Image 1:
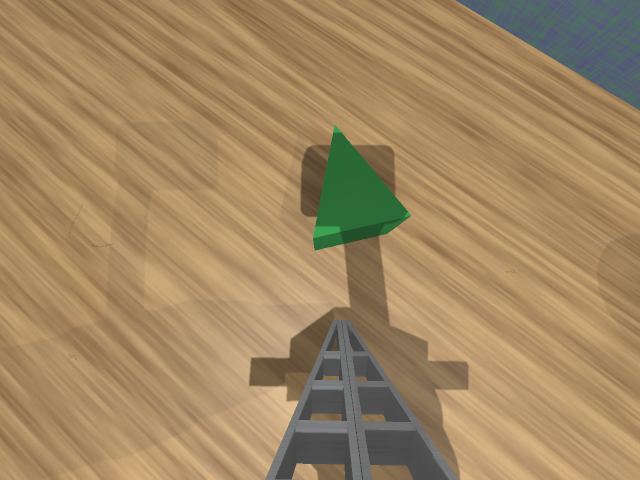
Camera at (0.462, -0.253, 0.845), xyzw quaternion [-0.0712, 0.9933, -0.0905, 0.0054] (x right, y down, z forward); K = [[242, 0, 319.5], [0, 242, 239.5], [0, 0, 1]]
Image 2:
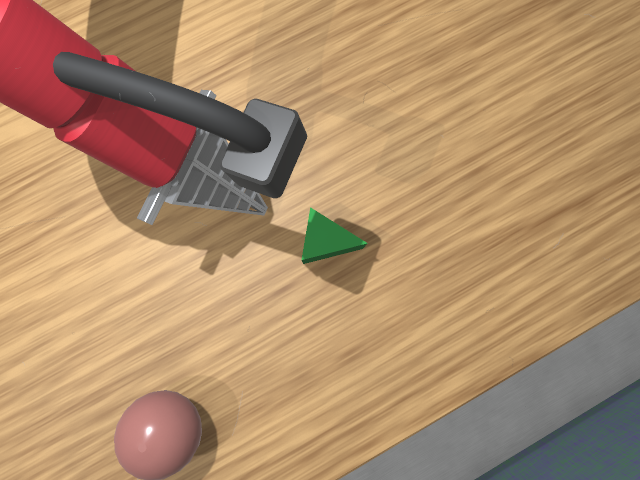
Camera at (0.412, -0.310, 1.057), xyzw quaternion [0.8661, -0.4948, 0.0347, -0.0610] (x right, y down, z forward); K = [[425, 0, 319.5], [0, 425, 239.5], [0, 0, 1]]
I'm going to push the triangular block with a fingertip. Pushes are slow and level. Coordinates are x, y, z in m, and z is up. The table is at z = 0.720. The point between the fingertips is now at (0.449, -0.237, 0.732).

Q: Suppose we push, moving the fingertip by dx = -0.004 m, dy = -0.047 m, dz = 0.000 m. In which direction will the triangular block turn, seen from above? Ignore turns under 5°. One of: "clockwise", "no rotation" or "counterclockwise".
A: counterclockwise

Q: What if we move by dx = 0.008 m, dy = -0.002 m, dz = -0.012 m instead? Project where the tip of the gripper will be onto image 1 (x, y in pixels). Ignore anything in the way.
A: (324, 314)

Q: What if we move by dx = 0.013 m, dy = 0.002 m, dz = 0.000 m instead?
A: (310, 325)

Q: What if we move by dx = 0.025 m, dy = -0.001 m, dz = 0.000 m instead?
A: (286, 315)
